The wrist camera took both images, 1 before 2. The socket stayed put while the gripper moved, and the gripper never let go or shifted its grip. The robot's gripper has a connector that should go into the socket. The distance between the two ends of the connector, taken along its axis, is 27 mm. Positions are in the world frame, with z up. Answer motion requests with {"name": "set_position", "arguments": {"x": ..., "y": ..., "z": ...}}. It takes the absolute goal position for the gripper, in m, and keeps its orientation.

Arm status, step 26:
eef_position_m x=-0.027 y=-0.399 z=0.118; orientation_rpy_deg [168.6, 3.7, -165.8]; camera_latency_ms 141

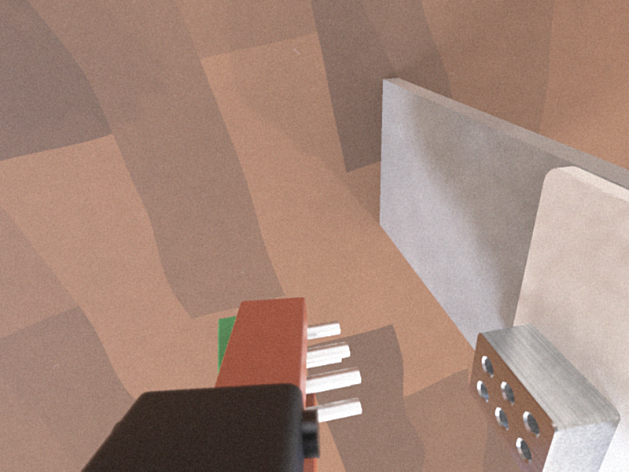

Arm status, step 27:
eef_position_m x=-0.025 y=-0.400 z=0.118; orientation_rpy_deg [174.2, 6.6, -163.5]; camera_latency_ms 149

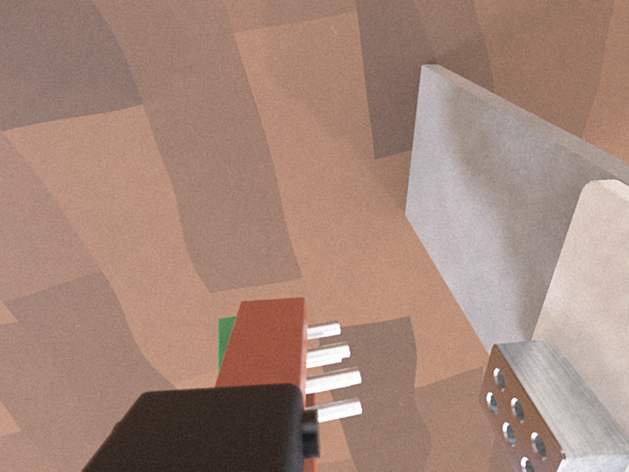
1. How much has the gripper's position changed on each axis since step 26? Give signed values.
x=0.002 y=-0.001 z=0.000
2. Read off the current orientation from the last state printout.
[174.2, 6.6, -163.5]
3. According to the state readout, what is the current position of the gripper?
x=-0.025 y=-0.400 z=0.118
